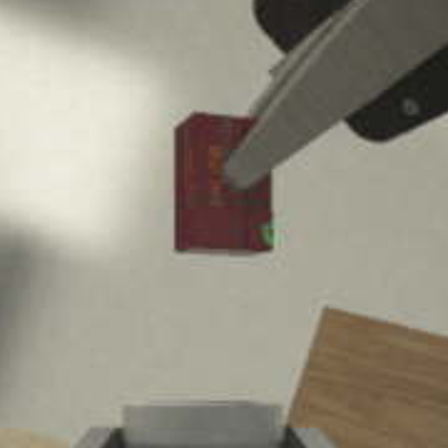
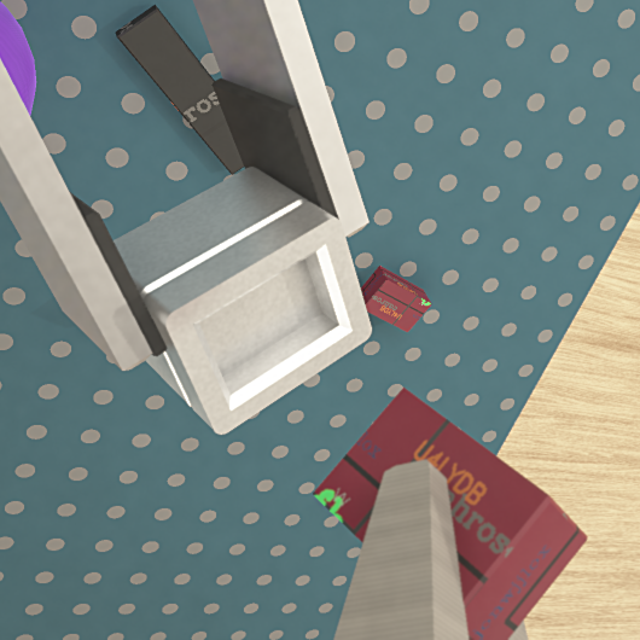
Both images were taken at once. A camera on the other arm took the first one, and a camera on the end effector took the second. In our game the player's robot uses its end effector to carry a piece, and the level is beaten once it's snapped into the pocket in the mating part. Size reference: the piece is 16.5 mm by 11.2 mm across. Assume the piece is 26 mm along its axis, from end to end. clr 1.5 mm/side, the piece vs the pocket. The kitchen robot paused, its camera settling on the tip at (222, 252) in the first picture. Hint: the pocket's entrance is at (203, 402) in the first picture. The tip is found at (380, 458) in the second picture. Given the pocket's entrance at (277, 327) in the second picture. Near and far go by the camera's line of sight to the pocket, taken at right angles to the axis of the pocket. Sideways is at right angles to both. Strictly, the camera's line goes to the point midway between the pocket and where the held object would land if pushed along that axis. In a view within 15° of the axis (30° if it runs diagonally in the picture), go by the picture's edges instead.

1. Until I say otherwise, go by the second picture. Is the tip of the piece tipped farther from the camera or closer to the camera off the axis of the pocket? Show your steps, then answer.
If it were straight, the piece would be seen about 51° from end-on
It's seen about 48° from end-on
Its back end leans 51 - 48 = 3° closer to the camera, so its tip points farther from the camera
So: farther
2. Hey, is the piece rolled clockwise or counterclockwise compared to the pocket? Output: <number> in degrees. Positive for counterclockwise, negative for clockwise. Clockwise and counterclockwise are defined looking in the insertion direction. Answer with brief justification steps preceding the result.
Across its tip, its midline runs from (338, 508) to (421, 410)
Matched to the pocket, that would run from (328, 495) to (429, 423)
So it's rolled about 21° counterclockwise
So: 21
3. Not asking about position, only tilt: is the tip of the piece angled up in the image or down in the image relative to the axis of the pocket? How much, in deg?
0°
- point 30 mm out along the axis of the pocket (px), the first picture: (202, 246)
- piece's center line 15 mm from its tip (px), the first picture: (222, 177)
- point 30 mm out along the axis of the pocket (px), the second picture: (405, 431)
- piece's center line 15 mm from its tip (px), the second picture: (455, 522)
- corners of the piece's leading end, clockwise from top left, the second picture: (401, 390), (440, 429), (360, 524), (314, 490)
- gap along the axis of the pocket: 29.3 mm
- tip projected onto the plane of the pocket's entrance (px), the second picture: (259, 354)
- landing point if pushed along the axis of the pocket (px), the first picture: (224, 402)
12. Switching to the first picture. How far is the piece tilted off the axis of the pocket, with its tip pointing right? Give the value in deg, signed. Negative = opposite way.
-1
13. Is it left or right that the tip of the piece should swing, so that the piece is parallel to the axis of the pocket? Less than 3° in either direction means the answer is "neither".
neither
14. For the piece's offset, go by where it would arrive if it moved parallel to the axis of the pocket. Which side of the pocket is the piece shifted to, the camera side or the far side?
The far side, 2.4 mm.
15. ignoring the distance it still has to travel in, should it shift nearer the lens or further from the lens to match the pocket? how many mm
nearer the lens, 2.4 mm
